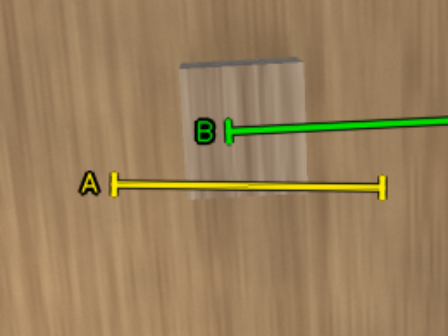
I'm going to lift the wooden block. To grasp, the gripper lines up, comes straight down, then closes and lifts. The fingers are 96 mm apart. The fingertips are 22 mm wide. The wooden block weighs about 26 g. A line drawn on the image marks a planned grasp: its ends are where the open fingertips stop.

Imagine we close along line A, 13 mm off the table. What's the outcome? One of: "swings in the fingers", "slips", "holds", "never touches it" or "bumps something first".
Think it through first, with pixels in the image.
Open fingertips: (114, 184) and (382, 187)
Way in: clear.
The fingers overlap it by 11 mm from their tips.
Width at the pads: 41 mm
Once gripped, the pads press on it head-on.
Weight: about 26 g
Center of mass: (242, 126), 19 mm horizontally from the middle of where it's gripped
The pads can hold that.
Answer: holds
